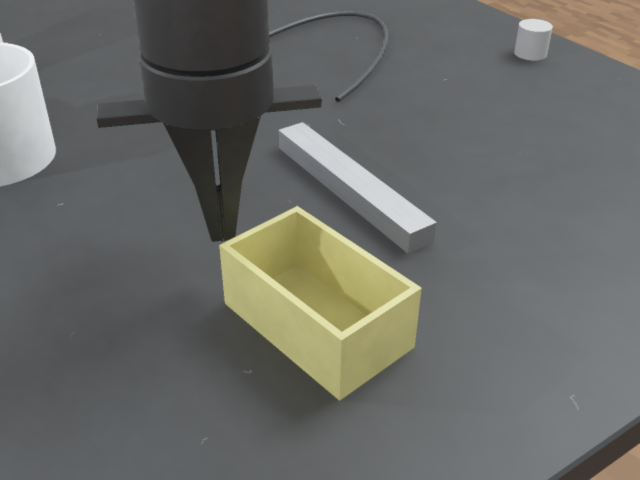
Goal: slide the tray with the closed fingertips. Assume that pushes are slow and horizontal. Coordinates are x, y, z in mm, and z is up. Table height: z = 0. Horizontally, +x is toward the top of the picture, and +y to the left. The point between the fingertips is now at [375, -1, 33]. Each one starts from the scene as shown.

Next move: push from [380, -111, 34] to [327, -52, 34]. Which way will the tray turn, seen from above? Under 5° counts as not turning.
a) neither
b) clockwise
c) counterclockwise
a

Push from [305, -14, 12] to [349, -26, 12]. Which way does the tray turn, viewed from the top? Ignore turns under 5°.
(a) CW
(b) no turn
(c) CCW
a

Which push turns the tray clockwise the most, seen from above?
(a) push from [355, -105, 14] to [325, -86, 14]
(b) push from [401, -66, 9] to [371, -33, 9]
(a)

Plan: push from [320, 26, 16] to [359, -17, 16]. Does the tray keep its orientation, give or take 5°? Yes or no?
No

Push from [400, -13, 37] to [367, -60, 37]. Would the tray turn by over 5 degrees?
Yes.

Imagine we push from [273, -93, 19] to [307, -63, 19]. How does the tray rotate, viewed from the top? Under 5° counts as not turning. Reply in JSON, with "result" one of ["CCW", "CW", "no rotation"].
{"result": "CW"}

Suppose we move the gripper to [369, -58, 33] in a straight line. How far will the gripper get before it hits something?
About 13 mm

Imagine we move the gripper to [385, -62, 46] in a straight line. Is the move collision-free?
No

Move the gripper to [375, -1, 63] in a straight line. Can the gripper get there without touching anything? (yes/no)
yes
